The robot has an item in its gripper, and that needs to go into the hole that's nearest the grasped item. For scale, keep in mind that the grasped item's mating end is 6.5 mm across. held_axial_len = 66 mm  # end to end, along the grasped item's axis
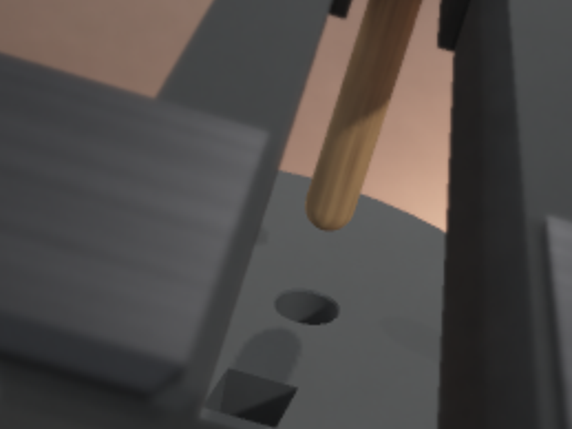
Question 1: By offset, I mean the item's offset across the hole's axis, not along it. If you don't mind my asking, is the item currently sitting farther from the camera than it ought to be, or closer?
farther
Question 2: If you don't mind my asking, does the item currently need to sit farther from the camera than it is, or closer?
closer
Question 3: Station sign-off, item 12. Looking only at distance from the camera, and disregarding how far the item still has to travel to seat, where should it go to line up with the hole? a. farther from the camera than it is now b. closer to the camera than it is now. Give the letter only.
b
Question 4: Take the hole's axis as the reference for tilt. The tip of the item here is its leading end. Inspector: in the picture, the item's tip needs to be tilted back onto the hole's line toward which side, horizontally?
Right
